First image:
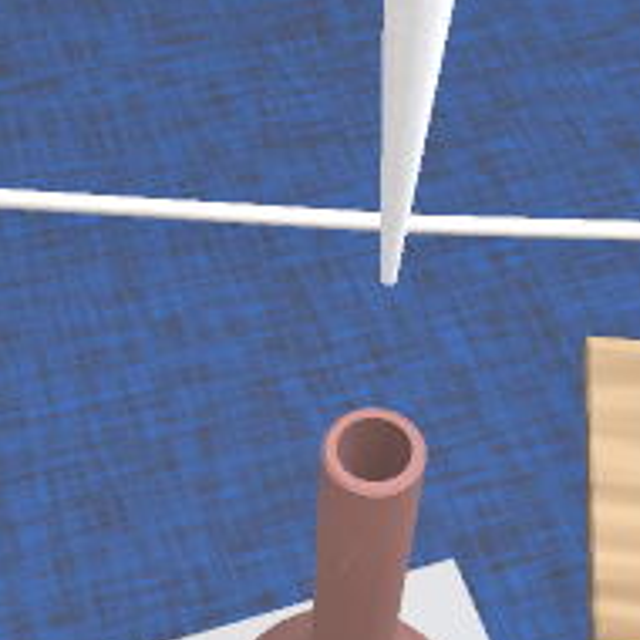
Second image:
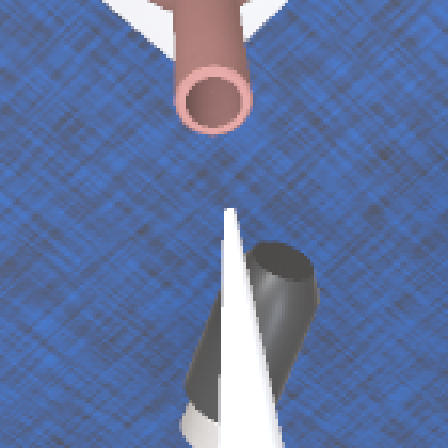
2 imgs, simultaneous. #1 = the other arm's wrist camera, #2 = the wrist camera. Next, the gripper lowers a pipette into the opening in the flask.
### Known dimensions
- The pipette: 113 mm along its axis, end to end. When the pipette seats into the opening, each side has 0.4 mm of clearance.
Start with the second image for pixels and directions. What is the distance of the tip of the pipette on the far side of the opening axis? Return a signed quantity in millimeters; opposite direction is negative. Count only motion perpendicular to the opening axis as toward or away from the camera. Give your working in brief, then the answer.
The second image: tip at (229, 213), opening at (213, 102)
The first image: tip at (388, 278), opening at (374, 449)
Let g be the gap along the axis, d the offset away from the second image's camera, and s the offset to the right in the second image
s ≈ 0.8 mm
In the second image it looks 12.3 mm out along the axis: 0.46 g + 0.89 d = 12.3
In the first image it looks -0.5 mm across the axis (right is positive): -0.96 d - 0.28 s = -0.5
Solving: g = 26.2 mm, d = 0.3 mm
Final answer: +0.3
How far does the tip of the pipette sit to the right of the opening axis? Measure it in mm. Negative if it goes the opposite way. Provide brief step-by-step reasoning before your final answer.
Tip at (229, 213), opening at (213, 102)
Gap along the axis ≈ 26.4 mm
Pushed straight in, it lands at (219, 103)
Its miss has a component of 6.0 px to the right
Scale that way ≈ 7.72 px/mm
Offset = 6.0 / 7.72 = 0.8 mm
Final answer: +0.8
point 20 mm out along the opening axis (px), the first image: (388, 321)
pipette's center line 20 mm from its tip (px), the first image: (408, 93)
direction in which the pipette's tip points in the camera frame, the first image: [-0.05, 0.52, 0.85]
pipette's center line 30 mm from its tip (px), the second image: (245, 393)
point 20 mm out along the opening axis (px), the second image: (220, 181)
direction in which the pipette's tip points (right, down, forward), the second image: [-0.07, -0.41, 0.91]
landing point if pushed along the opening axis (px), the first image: (368, 454)
